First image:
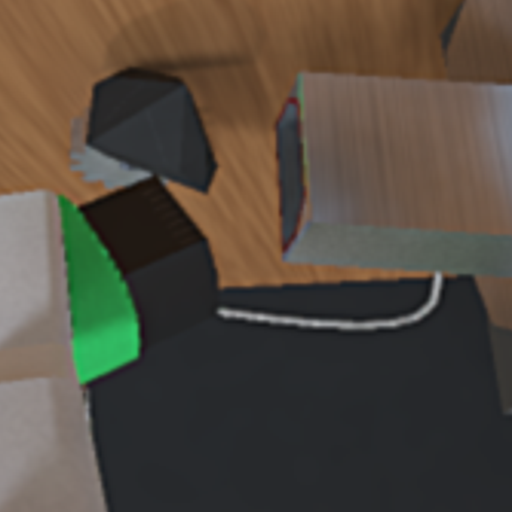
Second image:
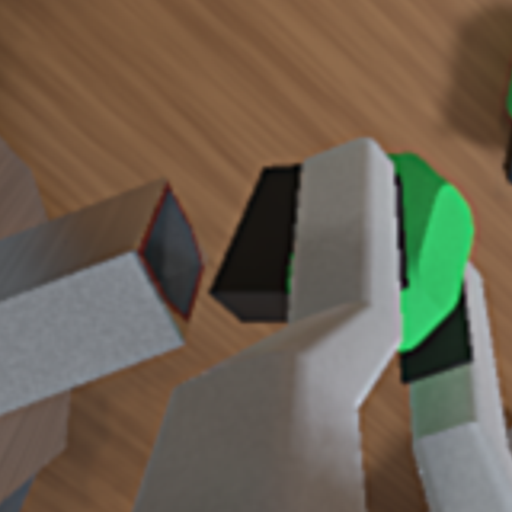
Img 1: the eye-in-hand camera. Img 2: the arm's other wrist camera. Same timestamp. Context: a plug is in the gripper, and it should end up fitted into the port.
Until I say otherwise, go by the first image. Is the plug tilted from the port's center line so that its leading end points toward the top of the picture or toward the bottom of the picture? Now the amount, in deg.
26 degrees up
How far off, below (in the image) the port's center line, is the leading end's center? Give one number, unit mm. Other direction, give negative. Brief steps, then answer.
Leading end at (182, 235), port at (289, 167)
Gap along the axis ≈ 16.8 mm
Pushed straight in, it lands at (292, 242)
Its miss has a component of 74.3 px toward the bottom of the picture
Scale that way ≈ 6.43 px/mm
Offset = 74.3 / 6.43 = 11.6 mm
Answer: 11.6
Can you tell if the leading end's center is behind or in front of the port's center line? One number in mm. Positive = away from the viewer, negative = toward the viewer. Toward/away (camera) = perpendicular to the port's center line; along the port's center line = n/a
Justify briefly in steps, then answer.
The first image: leading end at (182, 235), port at (289, 167)
The second image: leading end at (261, 251), port at (175, 254)
Let g be the gap along the axis, d the offset away from the first image's camera, and s the offset downward in the first image
s ≈ 11.5 mm
In the first image it looks 15.4 mm out along the axis: 0.97 g + 0.22 d - 0.01 s = 15.4
In the second image it looks 4.2 mm across the axis (down is positive): -1.0 d + 0.03 s = 4.2
Solving: g = 16.9 mm, d = -3.9 mm
Answer: -3.9
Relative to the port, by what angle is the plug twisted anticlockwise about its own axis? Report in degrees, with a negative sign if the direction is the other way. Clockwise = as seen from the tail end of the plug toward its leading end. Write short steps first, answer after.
Across its leading end, its midline runs from (148, 191) to (220, 284)
Matched to the port, that would run from (149, 176) to (217, 297)
So it's rolled about 22° anticlockwise
Answer: 22
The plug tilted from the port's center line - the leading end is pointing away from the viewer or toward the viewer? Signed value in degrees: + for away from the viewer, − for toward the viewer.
15
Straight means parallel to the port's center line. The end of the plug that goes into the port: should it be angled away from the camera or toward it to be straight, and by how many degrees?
Toward the camera, 15°
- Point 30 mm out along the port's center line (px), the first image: (100, 155)
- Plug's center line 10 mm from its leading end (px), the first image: (124, 261)
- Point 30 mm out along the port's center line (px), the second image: (345, 189)
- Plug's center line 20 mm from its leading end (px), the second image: (371, 249)
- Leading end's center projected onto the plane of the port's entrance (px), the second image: (158, 291)
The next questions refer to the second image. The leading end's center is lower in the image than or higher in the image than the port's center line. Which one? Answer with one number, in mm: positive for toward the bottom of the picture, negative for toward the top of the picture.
4.4
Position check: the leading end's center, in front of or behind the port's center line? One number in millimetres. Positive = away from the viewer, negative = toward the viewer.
-11.4
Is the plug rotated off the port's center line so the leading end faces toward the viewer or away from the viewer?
Away
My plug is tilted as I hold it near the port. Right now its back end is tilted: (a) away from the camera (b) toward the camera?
b
